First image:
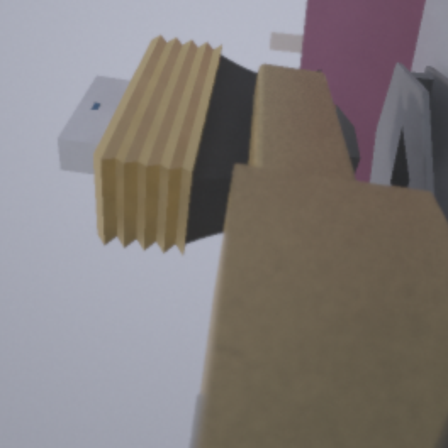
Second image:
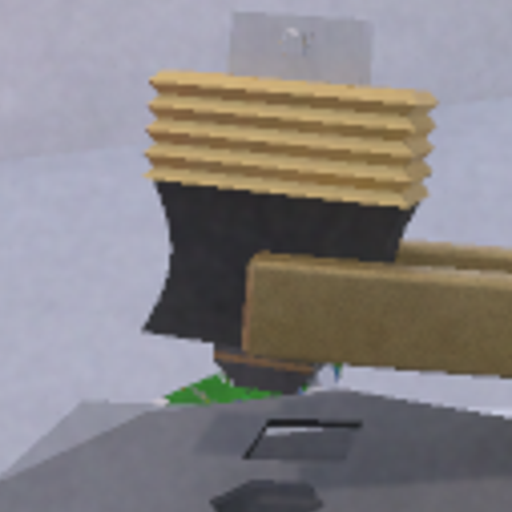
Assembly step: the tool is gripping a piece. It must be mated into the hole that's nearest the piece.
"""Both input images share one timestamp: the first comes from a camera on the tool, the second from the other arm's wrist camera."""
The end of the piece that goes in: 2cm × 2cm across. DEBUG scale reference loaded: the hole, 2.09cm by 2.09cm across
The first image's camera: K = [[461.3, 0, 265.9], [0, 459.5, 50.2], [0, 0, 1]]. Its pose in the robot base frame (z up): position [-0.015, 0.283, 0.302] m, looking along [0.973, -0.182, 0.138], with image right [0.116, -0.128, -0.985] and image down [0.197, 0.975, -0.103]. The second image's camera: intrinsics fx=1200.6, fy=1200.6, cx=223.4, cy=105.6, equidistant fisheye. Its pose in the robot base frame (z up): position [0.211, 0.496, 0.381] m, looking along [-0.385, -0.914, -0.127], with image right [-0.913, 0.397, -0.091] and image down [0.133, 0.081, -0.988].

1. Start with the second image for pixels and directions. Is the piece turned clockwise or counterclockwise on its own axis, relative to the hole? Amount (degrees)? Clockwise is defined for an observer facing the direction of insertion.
1° clockwise
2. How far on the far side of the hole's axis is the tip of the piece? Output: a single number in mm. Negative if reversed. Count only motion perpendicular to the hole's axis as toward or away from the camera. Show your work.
The second image: tip at [273, 384], hole at [304, 439]
The first image: tip at [351, 158], hole at [398, 180]
Let g be the gap along the axis, d the offset away from the second image's camera, and s the offset to the right in the second image
s ≈ -5.5 mm
In the second image it looks 11.9 mm out along the axis: 0.92 g + 0.4 d = 11.9
In the first image it looks -4.1 mm across the axis (down is positive): -0.89 d + 0.47 s = -4.1
Solving: g = 12.2 mm, d = 1.7 mm
Final answer: 1.7
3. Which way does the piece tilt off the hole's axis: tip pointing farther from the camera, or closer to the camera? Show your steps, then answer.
If it were straight, the piece would be seen about 69° from end-on
It's seen about 75° from end-on
Its rear end leans 75 - 69 = 6° farther from the camera, so its tip points closer to the camera
Final answer: closer
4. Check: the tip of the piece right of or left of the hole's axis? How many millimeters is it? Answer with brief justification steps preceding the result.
Tip at [273, 384], hole at [304, 439]
Gap along the axis ≈ 12.3 mm
Pushed straight in, it lands at [277, 438]
Its miss has a component of 26.7 px left
Scale that way ≈ 4.86 px/mm
Offset = 26.7 / 4.86 = 5.5 mm
Final answer: 5.5 mm left
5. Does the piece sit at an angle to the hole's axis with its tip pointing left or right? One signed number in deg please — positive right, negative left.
-10
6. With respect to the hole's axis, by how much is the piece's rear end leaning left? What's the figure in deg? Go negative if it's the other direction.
-10
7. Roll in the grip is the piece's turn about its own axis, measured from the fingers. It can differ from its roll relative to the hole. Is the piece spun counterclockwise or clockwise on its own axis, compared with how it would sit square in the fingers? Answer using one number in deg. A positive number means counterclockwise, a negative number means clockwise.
-12
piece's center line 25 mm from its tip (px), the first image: [262, 145]
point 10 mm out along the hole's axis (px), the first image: [360, 175]
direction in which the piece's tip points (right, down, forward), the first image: [0.99, 0.15, 0.05]
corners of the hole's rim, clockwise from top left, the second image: [268, 419], [364, 421], [343, 462], [241, 459]
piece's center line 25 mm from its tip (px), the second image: [283, 264]
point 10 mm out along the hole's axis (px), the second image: [301, 395]
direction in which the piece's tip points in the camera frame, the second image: [-0.08, 1.00, 0.04]
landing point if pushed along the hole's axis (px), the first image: [397, 164]
